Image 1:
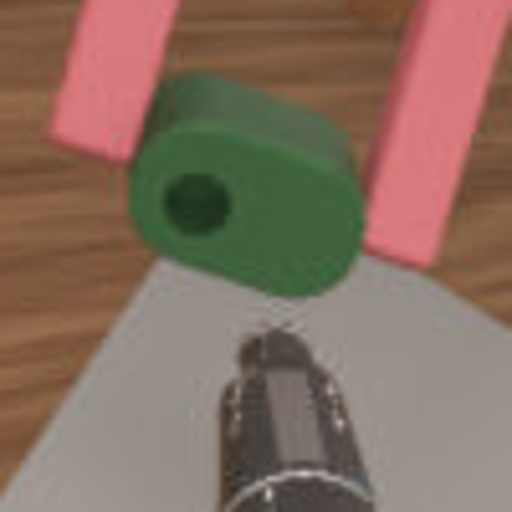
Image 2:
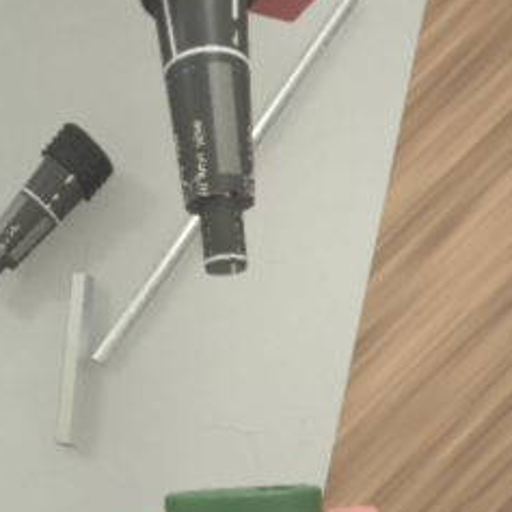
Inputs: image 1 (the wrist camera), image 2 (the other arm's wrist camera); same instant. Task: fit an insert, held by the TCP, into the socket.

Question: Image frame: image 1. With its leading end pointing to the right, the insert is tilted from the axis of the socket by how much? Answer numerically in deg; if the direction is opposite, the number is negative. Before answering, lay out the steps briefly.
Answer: Leading end at (273, 353)
20 mm back along its center line: (287, 453)
If it were straight, that would be at (282, 445)
The difference has a component of 4.5 px to the right
At about 9.85 px/mm, that's 4.5 / 9.85 = 0.5 mm
Its rear end leans asin(0.5 / 20) = 1° that way, so its leading end points to the left
Answer: -1
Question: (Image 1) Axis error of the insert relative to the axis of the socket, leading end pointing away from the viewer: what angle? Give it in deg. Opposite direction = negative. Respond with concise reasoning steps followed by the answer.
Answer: If it were straight, the insert would be seen about 27° from end-on
It's seen about 30° from end-on
Its rear end leans 30 - 27 = 3° away from the viewer, so its leading end points toward the viewer
Answer: -3
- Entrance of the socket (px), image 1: (197, 205)
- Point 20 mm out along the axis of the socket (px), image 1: (198, 270)
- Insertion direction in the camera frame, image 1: [-0.06, -0.61, 0.79]
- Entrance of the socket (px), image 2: (276, 487)
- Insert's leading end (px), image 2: (226, 270)
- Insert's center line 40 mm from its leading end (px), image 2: (204, 47)
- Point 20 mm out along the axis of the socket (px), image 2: (270, 387)
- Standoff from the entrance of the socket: 42.3 mm
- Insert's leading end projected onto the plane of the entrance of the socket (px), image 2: (239, 491)
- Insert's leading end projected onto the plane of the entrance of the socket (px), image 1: (258, 202)
